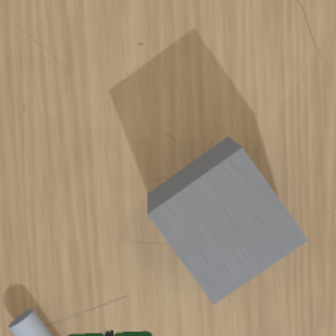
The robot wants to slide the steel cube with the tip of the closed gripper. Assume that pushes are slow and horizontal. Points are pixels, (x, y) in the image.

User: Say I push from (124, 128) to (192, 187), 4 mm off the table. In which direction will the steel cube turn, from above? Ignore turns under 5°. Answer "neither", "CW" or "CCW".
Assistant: neither
